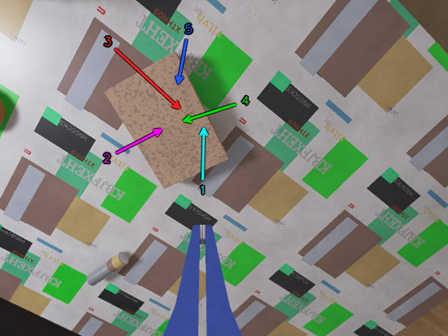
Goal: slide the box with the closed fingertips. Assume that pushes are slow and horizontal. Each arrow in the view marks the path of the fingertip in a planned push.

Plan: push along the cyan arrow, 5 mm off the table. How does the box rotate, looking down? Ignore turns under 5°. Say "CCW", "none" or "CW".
CCW
